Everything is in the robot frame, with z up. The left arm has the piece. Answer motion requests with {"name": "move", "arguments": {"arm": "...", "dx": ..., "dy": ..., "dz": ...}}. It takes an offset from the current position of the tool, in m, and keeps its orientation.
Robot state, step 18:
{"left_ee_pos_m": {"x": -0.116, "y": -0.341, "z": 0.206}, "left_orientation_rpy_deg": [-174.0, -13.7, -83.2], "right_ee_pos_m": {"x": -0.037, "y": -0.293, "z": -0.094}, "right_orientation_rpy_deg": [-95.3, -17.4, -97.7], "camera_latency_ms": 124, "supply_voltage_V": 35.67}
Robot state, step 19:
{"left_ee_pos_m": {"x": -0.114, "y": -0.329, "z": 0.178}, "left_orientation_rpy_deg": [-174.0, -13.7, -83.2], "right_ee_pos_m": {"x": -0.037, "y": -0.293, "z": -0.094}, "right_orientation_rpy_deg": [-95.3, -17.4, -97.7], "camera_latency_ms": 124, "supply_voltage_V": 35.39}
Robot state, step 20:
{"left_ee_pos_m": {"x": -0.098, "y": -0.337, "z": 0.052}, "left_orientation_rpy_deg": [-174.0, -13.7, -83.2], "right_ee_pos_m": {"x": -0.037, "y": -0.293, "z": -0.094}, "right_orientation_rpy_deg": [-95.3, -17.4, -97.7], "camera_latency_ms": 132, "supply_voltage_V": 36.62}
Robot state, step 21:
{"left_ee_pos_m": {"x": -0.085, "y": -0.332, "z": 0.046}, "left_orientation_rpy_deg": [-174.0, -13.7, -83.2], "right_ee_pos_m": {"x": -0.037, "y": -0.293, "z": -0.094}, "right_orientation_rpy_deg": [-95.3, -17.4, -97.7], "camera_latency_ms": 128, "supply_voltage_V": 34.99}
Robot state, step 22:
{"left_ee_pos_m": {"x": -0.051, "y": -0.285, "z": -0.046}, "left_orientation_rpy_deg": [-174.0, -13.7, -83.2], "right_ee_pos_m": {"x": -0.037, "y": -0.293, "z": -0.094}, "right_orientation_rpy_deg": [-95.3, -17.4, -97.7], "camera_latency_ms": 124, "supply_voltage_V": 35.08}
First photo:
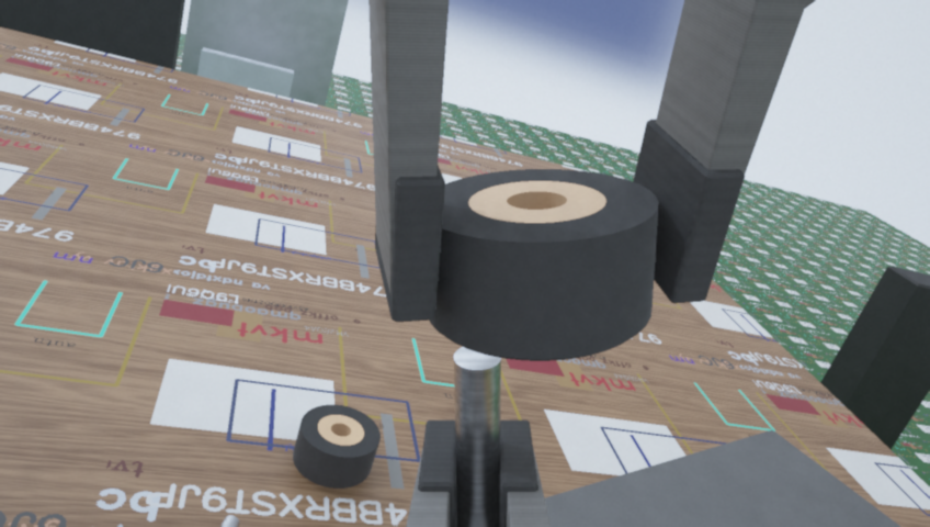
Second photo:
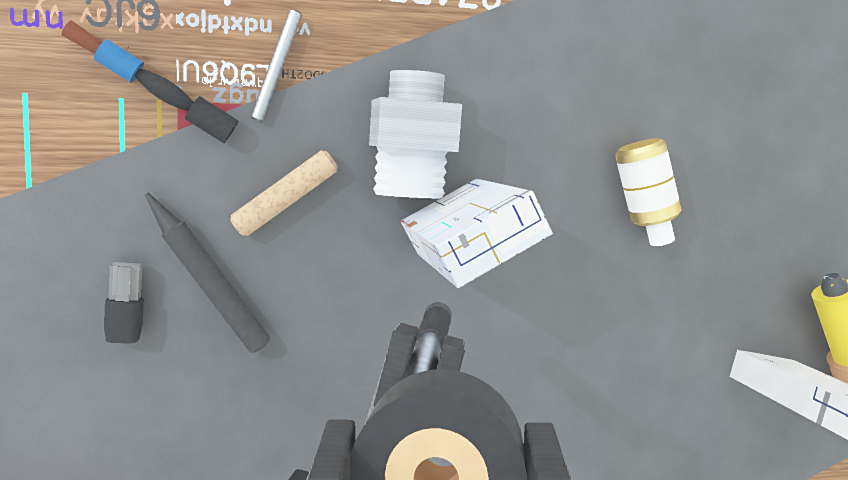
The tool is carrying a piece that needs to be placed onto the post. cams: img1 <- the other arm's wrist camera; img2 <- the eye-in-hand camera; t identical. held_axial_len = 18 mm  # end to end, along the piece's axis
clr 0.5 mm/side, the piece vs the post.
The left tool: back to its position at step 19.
{"name": "move", "arguments": {"arm": "left", "dx": -0.063, "dy": -0.044, "dz": 0.224}}
